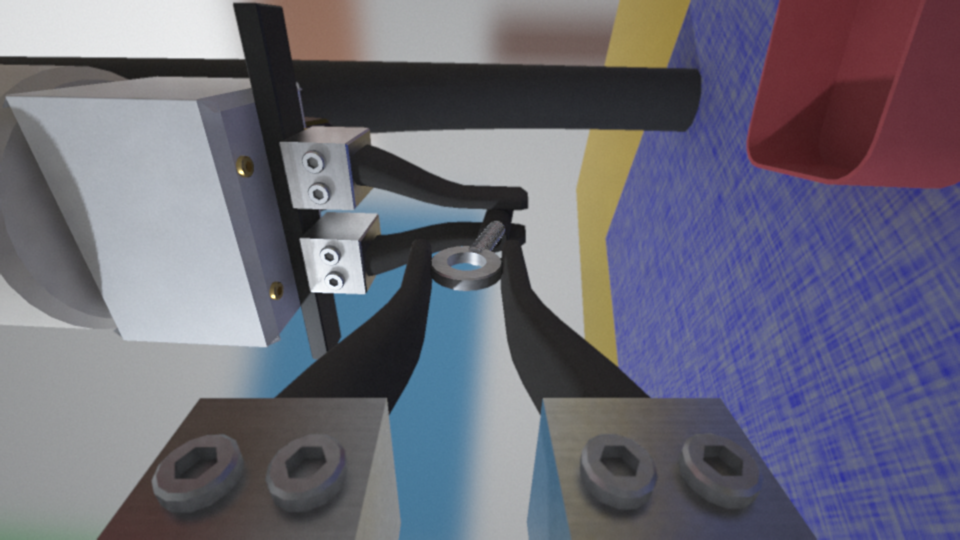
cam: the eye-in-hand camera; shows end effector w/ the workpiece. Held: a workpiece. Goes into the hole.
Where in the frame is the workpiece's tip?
(496, 228)
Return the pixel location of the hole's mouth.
(492, 239)
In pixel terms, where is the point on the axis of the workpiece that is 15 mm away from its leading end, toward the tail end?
(474, 256)
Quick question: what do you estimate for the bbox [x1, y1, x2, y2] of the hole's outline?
[483, 231, 501, 247]
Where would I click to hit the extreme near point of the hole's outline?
(494, 231)
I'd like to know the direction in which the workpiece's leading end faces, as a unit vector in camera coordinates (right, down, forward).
[0.33, -0.44, 0.83]
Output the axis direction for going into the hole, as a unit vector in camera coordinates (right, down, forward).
[0.14, -0.48, 0.87]
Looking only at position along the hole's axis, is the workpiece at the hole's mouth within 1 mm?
no
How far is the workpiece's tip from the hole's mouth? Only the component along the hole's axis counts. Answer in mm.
7 mm
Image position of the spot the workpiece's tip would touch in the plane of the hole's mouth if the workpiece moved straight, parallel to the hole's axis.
(500, 216)
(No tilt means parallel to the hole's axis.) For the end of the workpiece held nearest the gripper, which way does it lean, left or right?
left
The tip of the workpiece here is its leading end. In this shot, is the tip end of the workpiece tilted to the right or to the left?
It's tilted to the right.
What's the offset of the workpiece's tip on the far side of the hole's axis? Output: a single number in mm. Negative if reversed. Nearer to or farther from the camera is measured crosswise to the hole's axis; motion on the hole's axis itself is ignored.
-6
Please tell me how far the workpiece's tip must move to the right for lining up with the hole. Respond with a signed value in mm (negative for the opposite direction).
0
